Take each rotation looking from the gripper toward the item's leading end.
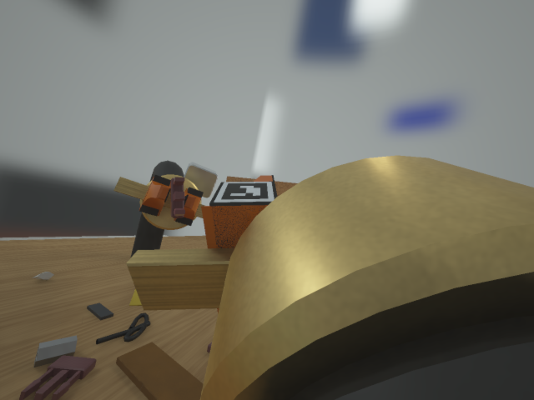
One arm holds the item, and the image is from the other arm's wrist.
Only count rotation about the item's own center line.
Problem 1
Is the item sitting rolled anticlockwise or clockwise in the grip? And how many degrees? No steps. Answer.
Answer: 21° clockwise
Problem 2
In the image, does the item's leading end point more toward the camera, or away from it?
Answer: Toward
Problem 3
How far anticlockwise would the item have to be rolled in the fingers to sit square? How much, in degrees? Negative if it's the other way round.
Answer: 21
